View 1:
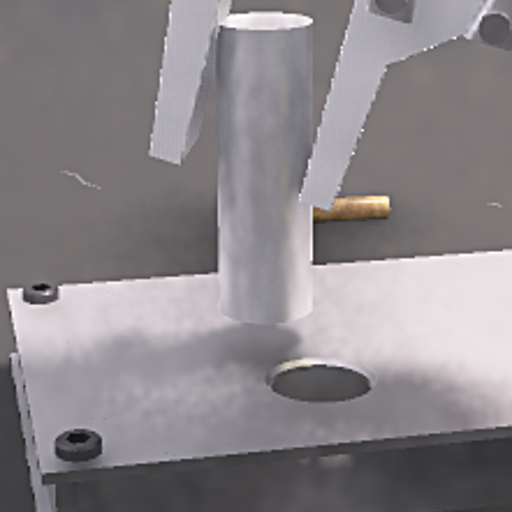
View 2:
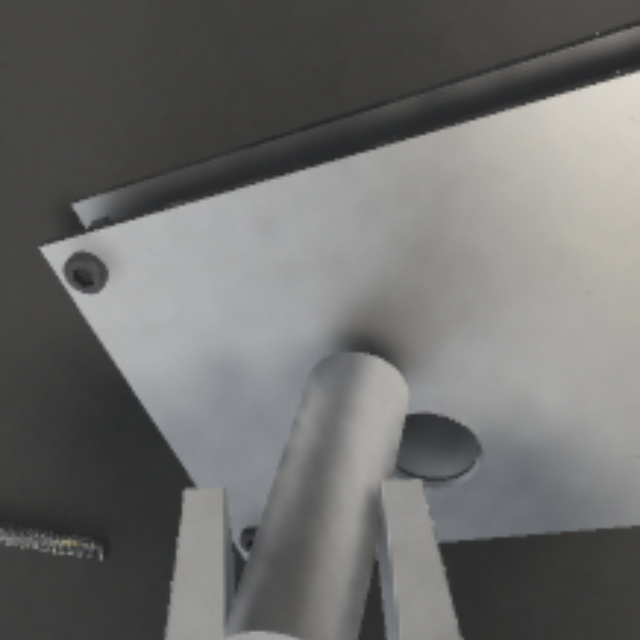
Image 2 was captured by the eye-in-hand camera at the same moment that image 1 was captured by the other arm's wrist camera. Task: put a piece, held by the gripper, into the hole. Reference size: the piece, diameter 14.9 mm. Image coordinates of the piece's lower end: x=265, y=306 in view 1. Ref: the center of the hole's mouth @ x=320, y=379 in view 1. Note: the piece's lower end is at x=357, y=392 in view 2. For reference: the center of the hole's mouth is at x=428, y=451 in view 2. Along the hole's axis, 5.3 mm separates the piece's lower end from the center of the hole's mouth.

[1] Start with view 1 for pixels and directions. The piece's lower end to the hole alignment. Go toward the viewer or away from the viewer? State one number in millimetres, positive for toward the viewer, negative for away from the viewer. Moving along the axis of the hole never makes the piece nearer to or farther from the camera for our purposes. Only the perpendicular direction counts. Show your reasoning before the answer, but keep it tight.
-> View 1: tip at x=265, y=306, hole at x=320, y=379
View 2: tip at x=357, y=392, hole at x=428, y=451
Let g be the gap along the axis, d the offset away from view 1's camera, and s the offset to the right in view 1
s ≈ -8.5 mm
In view 1 it looks 11.4 mm out along the axis: 0.92 g + 0.4 d + 0.01 s = 11.4
In view 2 it looks -6.7 mm out along the axis: 0.71 g - 0.69 d - 0.13 s = -6.7
Solving: g = 5.2 mm, d = 16.7 mm
Answer: 16.7

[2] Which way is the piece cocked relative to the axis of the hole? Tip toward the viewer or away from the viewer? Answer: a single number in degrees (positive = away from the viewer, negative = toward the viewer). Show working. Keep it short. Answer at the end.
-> If it were straight, the piece would be seen about 69° from end-on
It's seen about 69° from end-on
Its tail end leans 69 - 69 = 0°
Answer: 0
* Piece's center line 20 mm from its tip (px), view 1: x=265, y=187
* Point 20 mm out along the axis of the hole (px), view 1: x=321, y=253
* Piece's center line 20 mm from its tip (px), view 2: x=329, y=493
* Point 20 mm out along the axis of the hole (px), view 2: x=410, y=550
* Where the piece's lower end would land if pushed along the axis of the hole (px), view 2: x=363, y=368
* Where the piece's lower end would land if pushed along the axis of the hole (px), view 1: x=265, y=337
